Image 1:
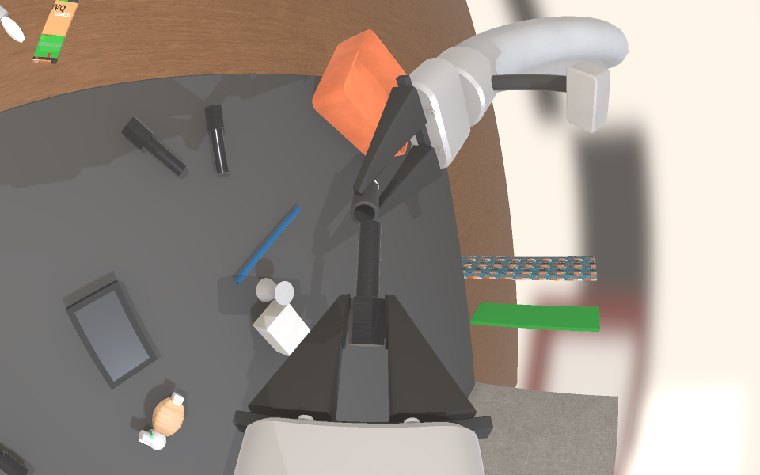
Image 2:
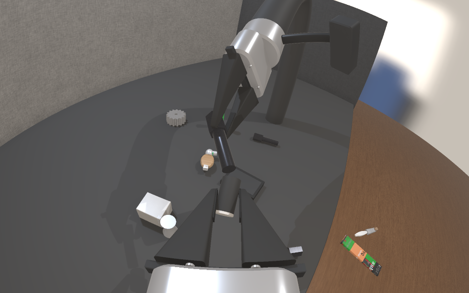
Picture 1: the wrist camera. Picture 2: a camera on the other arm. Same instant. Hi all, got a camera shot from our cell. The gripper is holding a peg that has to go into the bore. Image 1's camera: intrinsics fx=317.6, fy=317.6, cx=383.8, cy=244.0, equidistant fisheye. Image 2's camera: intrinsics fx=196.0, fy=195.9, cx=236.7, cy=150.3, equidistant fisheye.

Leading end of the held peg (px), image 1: (370, 224)
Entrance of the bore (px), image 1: (364, 213)
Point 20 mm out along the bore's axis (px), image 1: (362, 234)
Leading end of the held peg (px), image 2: (228, 169)
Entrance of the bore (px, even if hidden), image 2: (231, 178)
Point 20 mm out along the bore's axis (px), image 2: (236, 157)
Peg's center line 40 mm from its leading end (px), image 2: (219, 135)
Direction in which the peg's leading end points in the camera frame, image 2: [0.26, 0.78, -0.57]
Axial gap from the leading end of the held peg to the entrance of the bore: 7 mm
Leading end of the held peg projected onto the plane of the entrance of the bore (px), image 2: (227, 176)
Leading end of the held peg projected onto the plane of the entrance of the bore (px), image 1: (370, 218)

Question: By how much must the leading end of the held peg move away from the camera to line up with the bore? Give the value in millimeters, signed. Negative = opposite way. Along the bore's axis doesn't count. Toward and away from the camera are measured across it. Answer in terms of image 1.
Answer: -3

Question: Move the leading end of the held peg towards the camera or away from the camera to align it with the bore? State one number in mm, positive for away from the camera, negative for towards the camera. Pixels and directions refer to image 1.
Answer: -3

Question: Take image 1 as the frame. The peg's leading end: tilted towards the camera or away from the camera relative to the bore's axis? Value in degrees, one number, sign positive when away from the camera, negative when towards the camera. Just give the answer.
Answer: -29.7

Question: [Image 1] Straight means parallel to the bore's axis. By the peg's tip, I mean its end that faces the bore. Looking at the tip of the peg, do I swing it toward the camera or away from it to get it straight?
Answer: Away

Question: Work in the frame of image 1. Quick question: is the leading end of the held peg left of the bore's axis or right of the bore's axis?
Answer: Right

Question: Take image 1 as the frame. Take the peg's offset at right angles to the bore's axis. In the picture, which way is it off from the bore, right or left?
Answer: right
